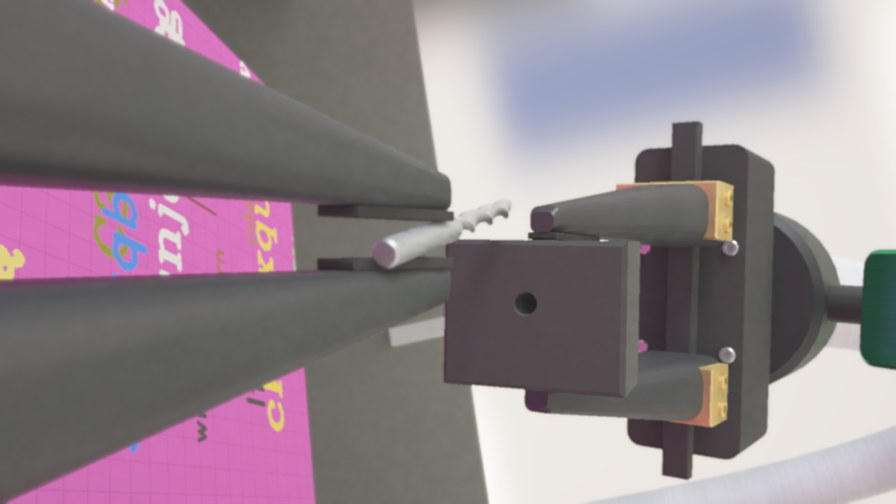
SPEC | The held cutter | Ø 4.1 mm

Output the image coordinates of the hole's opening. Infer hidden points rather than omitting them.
(525, 303)
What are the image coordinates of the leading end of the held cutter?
(506, 208)
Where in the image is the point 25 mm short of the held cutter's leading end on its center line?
(465, 223)
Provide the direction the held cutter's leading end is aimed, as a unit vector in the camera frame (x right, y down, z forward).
[0.35, -0.16, 0.92]
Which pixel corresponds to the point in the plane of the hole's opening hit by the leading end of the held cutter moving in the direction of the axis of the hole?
(507, 208)
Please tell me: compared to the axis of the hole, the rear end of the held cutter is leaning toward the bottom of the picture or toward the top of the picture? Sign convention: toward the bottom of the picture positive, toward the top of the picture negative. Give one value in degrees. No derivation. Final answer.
9
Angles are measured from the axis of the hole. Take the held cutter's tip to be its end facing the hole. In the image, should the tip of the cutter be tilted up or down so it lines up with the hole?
down
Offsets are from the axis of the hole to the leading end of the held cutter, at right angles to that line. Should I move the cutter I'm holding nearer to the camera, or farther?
I should move it nearer.
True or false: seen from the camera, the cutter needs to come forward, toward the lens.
True
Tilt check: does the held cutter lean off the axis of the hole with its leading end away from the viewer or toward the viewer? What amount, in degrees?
1 degree toward
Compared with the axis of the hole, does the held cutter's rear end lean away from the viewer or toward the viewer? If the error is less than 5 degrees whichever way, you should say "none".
none
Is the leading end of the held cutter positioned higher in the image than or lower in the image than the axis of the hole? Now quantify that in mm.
20 mm higher
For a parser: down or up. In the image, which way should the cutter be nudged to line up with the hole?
down
